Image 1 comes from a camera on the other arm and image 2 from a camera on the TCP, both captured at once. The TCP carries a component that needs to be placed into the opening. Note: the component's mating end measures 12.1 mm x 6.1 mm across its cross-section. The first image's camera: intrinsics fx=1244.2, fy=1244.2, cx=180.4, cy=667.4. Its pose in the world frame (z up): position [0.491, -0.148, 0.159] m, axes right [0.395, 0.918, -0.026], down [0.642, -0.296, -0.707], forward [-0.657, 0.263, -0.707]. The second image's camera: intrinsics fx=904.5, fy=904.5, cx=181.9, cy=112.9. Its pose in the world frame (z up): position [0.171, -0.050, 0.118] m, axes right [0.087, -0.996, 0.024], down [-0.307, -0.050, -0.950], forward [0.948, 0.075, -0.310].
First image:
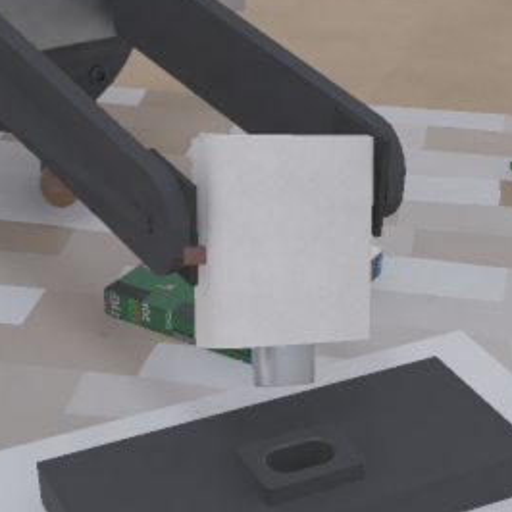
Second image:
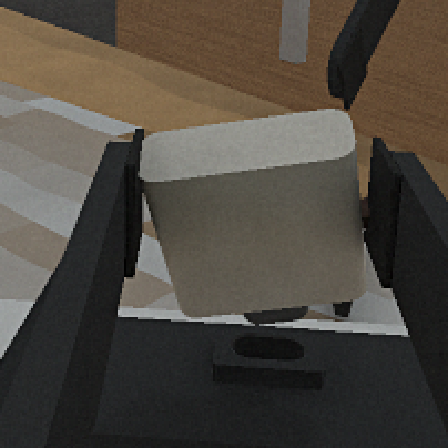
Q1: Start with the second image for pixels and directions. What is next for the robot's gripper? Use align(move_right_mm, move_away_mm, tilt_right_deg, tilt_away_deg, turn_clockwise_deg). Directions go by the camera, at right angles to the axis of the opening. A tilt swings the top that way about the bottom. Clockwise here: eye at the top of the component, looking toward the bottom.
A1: align(-1.0, 6.3, 9, 25, 3)
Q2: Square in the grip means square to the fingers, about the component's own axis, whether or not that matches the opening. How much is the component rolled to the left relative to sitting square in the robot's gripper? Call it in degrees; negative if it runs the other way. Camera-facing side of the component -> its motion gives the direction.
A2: -2
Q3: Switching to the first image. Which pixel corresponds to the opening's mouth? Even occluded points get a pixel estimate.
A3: (300, 454)
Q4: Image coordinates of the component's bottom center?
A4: (283, 384)
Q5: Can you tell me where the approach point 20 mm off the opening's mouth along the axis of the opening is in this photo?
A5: (305, 359)
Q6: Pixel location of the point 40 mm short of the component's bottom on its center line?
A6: (283, 147)
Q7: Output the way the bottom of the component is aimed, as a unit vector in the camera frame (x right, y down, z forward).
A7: [0.03, 0.95, 0.32]
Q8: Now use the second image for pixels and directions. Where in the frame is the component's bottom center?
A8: (275, 309)
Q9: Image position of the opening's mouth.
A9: (268, 346)
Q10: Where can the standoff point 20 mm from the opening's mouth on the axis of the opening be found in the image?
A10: (274, 251)
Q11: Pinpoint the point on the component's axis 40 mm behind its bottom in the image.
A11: (245, 152)
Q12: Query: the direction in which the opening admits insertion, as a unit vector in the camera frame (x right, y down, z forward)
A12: [-0.02, 0.95, 0.31]
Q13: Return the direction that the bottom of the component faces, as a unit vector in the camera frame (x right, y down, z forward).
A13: [0.18, 0.73, 0.65]
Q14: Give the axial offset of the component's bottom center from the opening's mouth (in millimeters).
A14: 11.7 mm
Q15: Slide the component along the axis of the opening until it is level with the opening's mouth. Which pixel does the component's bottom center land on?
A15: (272, 365)
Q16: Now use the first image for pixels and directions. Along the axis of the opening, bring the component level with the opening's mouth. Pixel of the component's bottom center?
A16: (281, 437)
